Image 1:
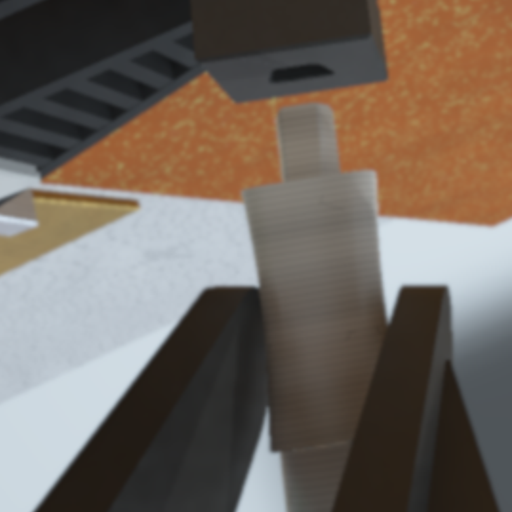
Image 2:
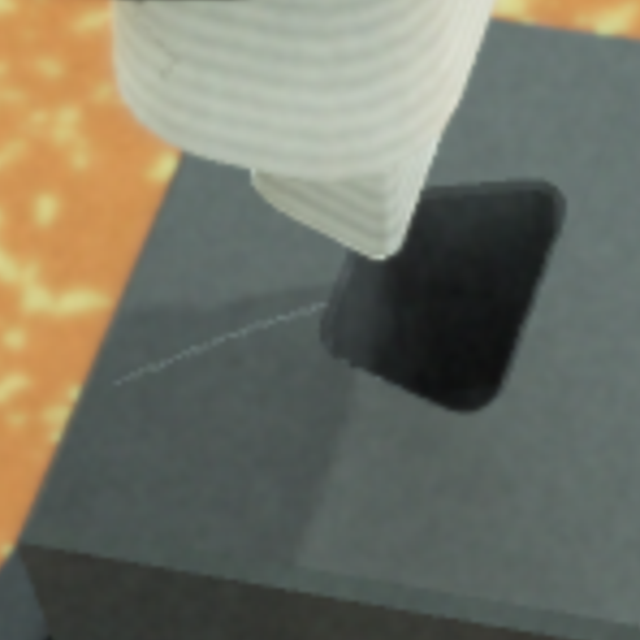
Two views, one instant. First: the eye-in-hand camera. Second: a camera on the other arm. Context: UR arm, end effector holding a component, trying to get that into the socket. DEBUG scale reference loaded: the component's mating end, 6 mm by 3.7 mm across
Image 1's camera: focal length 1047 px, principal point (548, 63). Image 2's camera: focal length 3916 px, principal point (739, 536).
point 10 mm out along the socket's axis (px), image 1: (308, 165)
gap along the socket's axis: 4.2 mm

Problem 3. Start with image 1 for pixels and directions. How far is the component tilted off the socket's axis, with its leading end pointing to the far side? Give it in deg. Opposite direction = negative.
-7.1

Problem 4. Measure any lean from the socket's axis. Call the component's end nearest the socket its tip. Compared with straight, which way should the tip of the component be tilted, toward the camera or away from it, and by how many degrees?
Away from the camera, 7.1°
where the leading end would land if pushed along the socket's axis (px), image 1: (296, 68)

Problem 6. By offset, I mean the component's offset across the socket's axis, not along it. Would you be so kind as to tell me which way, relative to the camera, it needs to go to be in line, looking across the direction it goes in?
Away from the camera

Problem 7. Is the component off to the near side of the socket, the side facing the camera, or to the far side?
near
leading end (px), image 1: (300, 107)
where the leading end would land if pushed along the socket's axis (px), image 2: (380, 273)
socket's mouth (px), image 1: (299, 73)
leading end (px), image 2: (353, 157)
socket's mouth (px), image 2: (438, 284)
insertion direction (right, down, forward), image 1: [-0.17, -0.94, 0.30]
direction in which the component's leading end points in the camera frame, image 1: [-0.16, -0.97, 0.18]

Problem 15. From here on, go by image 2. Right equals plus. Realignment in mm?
1.3 mm

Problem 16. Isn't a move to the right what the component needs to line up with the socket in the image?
Yes
